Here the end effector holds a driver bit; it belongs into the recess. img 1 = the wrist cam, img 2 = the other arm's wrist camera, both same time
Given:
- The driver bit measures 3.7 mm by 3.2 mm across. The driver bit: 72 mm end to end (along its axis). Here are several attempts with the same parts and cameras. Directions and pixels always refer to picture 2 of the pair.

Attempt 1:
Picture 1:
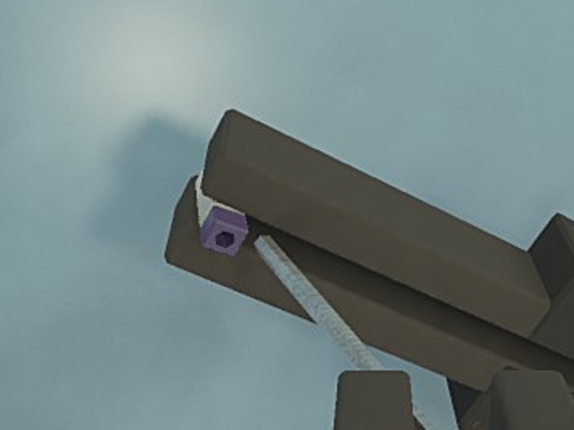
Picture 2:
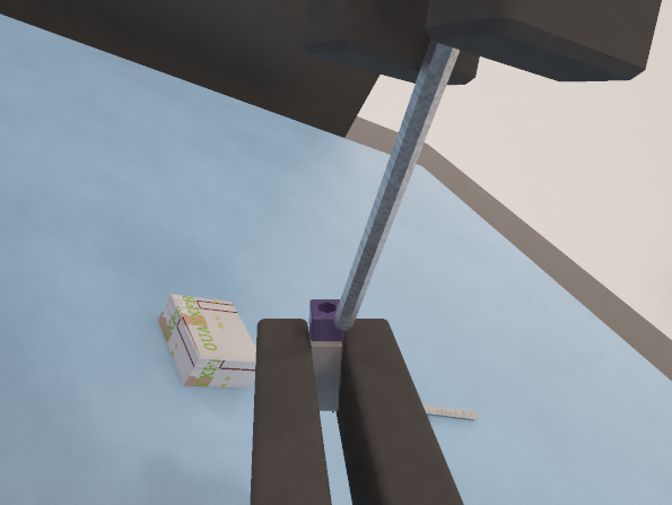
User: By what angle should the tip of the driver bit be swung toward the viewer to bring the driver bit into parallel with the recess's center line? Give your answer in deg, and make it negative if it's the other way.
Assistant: 16.9
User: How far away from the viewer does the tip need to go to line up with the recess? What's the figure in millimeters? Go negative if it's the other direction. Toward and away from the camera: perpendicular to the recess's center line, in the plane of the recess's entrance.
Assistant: 6.0
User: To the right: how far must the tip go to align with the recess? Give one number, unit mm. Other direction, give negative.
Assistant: -3.1
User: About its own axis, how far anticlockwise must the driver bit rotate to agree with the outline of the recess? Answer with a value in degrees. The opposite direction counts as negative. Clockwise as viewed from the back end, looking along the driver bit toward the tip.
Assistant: -11.5
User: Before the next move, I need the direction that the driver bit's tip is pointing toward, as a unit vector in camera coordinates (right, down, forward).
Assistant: [-0.14, 0.69, 0.71]

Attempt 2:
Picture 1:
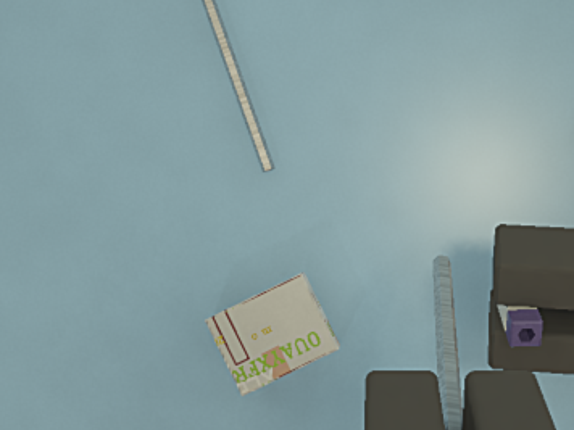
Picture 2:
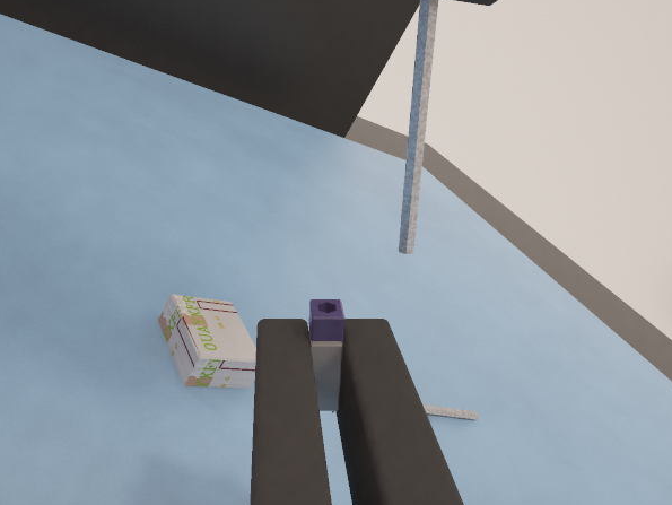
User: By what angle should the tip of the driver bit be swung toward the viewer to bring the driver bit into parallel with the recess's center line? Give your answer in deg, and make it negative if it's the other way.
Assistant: -3.6
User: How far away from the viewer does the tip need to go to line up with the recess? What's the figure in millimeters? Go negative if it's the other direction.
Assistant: -22.1
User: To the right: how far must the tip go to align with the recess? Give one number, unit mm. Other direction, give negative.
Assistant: -14.8
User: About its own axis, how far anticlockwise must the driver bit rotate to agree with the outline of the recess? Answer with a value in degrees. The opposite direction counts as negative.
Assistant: 9.6
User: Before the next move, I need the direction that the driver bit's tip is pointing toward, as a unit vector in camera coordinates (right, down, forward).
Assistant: [0.00, 0.91, 0.40]

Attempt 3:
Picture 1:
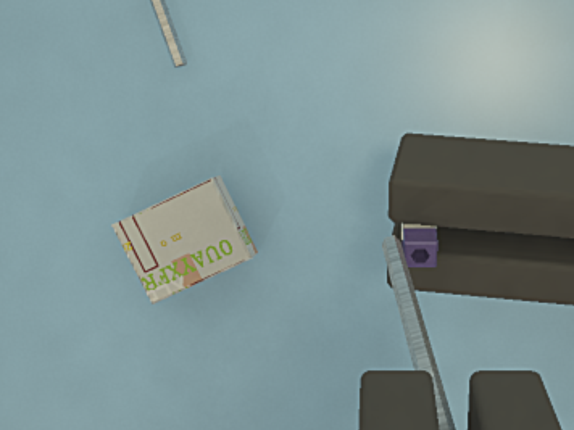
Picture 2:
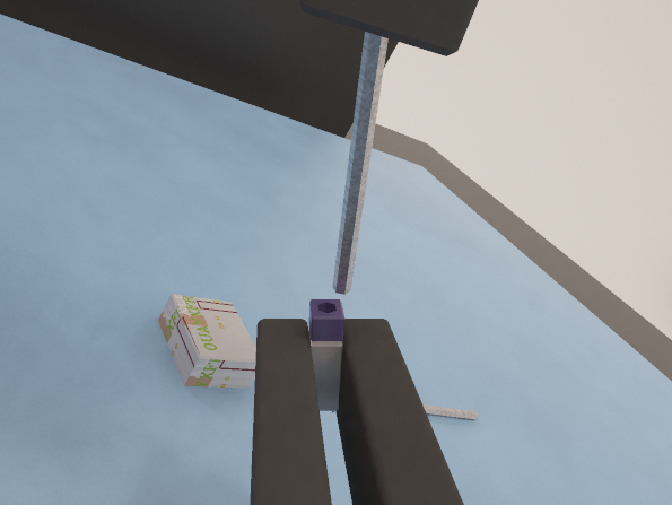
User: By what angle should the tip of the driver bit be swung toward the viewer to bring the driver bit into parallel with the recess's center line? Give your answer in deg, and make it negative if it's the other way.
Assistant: 7.2
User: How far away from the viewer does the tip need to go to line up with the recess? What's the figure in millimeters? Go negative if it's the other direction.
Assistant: -6.3
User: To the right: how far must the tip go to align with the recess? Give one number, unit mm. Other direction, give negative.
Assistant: -2.6
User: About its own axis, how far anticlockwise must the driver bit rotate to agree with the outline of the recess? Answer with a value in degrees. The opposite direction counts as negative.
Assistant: -14.9
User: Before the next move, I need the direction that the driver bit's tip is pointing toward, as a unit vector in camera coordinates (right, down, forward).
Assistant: [-0.04, 0.82, 0.57]
